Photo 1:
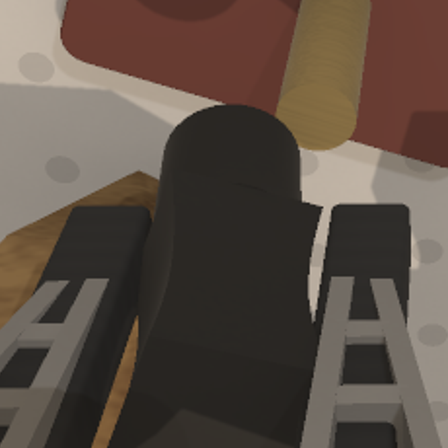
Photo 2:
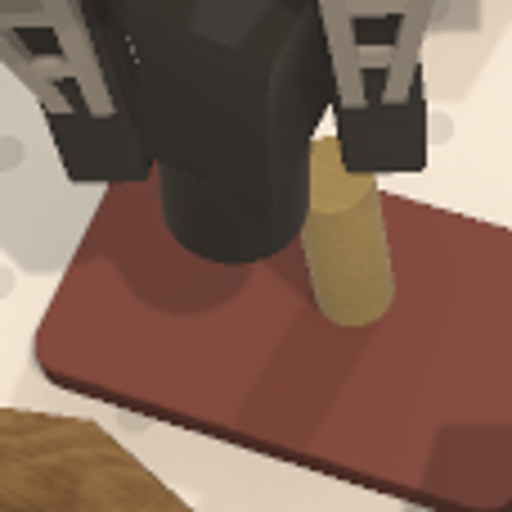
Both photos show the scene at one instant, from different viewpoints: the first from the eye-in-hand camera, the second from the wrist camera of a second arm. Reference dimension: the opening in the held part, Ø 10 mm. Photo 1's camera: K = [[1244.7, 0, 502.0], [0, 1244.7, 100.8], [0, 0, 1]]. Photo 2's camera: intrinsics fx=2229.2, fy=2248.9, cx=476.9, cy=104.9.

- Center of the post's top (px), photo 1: (316, 118)
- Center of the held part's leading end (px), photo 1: (232, 160)
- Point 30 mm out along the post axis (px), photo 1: (285, 291)
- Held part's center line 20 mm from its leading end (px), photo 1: (225, 269)
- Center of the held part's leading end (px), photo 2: (235, 200)
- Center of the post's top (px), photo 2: (330, 173)
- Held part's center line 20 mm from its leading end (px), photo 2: (232, 95)
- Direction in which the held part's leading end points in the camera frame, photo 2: [-0.07, 0.54, 0.84]
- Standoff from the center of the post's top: 2.4 mm
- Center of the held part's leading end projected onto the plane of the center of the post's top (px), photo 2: (239, 211)
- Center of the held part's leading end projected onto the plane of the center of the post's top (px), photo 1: (235, 148)

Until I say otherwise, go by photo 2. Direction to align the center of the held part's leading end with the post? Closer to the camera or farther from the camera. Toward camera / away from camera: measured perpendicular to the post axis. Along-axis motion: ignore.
Farther

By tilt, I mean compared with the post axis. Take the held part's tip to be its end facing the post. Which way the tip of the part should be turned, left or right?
It should be turned to the right.

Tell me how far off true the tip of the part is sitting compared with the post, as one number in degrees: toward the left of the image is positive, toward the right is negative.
7°

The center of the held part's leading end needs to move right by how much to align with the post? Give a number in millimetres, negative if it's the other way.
+10.4

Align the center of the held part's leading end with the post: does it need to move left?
No
